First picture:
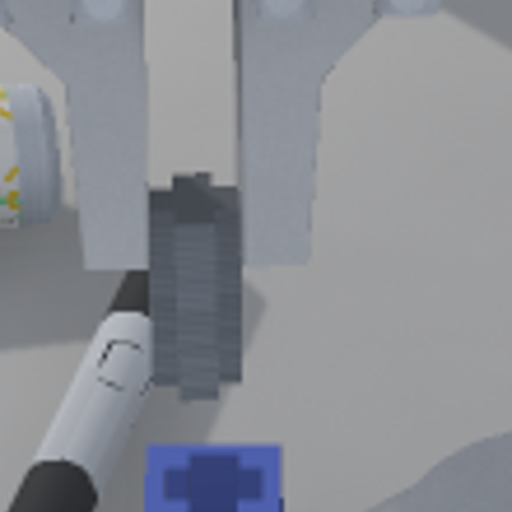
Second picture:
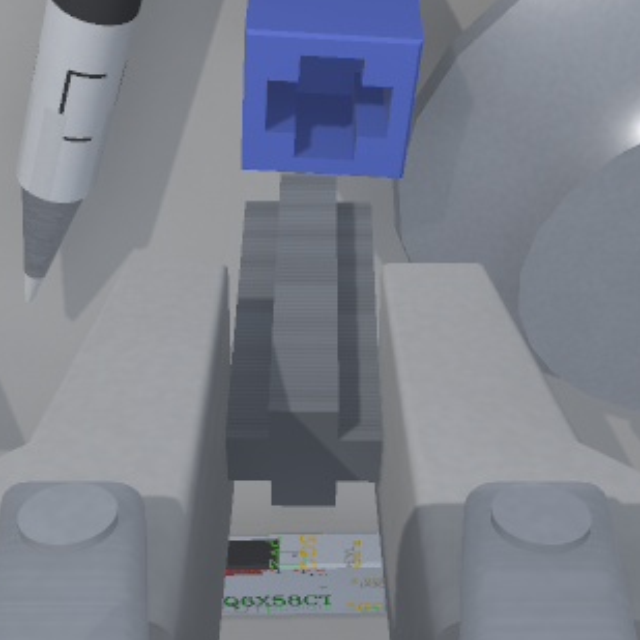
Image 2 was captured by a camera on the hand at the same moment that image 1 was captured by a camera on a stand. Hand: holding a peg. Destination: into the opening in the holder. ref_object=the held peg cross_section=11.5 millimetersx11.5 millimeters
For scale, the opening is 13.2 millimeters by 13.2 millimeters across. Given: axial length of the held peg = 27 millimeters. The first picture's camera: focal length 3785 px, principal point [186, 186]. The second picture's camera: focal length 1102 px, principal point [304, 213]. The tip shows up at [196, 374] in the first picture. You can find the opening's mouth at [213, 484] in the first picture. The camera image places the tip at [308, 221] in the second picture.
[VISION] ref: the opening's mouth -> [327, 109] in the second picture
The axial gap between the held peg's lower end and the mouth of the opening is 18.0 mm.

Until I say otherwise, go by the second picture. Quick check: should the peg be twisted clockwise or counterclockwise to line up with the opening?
clockwise
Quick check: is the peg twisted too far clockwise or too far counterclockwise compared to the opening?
counterclockwise
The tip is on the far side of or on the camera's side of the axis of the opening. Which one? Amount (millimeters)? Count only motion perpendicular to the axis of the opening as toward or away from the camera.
0.1 mm to the camera's side
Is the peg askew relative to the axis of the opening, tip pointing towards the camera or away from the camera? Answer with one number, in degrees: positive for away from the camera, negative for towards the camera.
0
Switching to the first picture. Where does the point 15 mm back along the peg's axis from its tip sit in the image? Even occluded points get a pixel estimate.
[194, 278]
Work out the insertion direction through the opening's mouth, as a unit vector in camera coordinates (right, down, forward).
[0.02, 0.83, 0.56]
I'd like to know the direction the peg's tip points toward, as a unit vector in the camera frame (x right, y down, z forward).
[0.02, 0.83, 0.56]
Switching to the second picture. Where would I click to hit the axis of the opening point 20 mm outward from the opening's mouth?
[328, 236]
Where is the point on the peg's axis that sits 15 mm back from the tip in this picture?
[305, 340]
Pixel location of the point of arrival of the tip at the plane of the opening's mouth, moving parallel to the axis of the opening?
[310, 109]
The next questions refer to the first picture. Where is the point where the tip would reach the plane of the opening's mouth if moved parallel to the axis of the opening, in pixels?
[199, 484]
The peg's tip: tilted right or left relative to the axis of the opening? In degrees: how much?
0°
